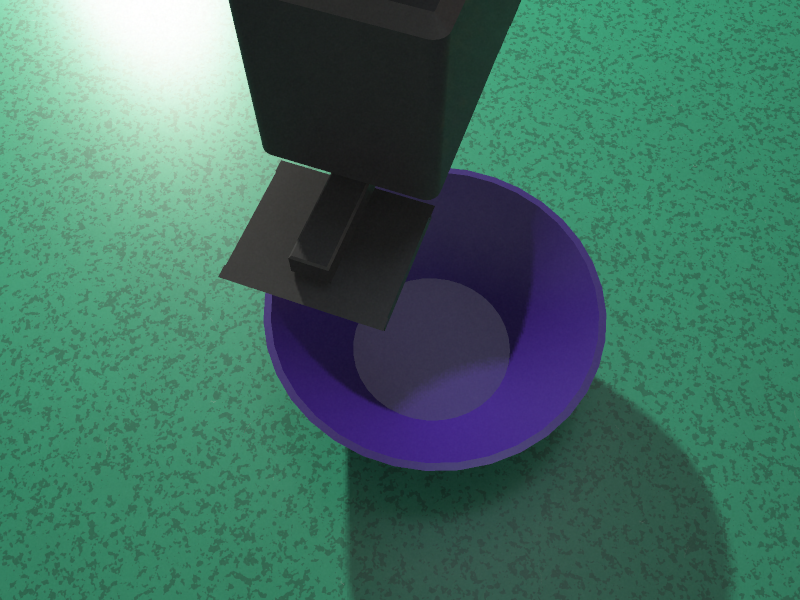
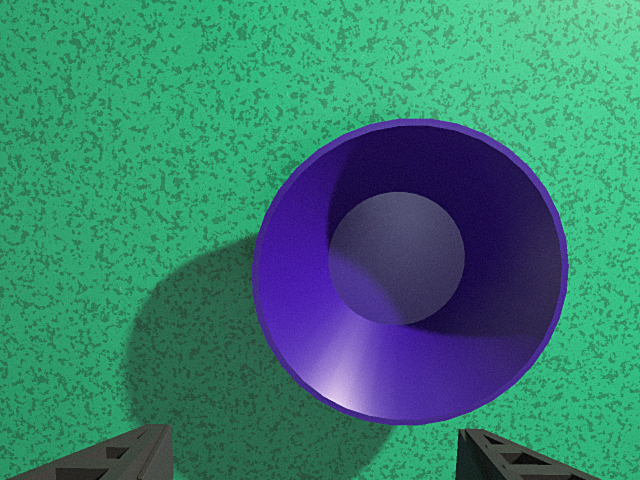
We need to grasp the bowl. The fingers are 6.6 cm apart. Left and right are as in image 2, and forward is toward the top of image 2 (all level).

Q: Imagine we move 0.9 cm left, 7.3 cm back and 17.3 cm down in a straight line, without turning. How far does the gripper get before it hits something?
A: About 16.4 cm
